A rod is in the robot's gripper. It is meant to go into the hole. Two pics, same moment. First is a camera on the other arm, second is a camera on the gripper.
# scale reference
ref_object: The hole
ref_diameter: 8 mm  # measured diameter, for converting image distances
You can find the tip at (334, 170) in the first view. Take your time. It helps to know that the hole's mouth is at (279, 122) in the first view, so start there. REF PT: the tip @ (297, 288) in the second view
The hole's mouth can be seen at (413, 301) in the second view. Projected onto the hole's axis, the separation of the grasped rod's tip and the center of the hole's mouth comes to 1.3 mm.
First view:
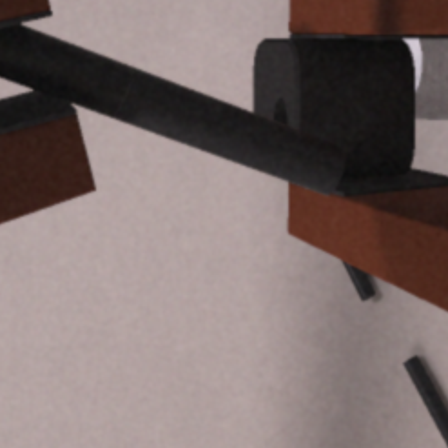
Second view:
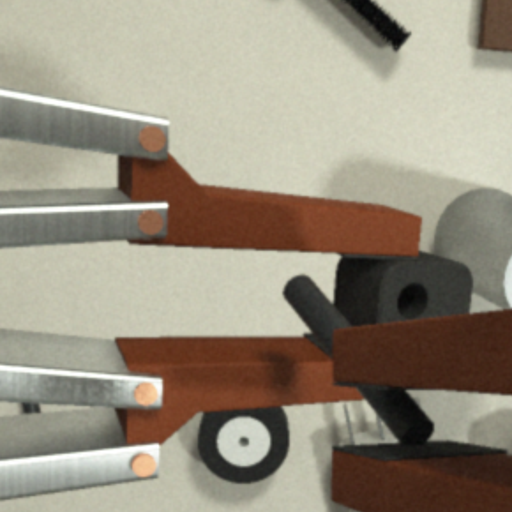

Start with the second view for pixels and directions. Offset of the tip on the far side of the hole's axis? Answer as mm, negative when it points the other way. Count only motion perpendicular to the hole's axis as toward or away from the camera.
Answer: -28

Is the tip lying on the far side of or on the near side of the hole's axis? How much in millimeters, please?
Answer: Near side, 28 mm

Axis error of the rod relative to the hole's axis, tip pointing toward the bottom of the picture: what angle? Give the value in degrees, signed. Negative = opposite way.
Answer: -19.1

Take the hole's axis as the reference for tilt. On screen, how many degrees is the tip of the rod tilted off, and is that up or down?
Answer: 19.1°, up

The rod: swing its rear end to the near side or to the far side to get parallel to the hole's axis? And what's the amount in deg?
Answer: Near side, 10.3°

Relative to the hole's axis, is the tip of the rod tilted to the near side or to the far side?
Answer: Near side
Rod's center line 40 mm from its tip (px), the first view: (25, 56)
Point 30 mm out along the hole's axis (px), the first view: (81, 128)
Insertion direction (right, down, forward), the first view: [0.93, 0.01, 0.36]
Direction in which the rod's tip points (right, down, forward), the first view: [0.88, 0.37, 0.28]
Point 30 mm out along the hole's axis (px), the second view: (502, 335)
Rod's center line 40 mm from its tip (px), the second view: (404, 417)
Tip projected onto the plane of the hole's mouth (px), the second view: (294, 287)
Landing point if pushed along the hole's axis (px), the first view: (344, 170)
